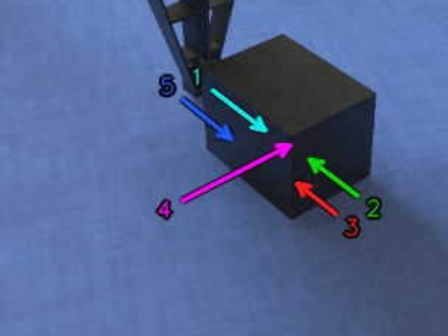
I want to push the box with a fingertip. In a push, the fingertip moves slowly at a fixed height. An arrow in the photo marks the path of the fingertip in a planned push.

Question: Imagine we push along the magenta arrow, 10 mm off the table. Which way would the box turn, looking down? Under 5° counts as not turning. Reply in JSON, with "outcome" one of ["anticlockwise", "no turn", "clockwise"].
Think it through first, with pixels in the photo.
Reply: The push goes from (182, 200) to (289, 145).
In the photo, it goes mostly right.
The center of mass is at (287, 122). Projected to the push's height, it's at (287, 146).
The push's line passes through the center of mass.
Pushing right, through the center of mass, slides it with almost no turn.
Answer: {"outcome": "no turn"}
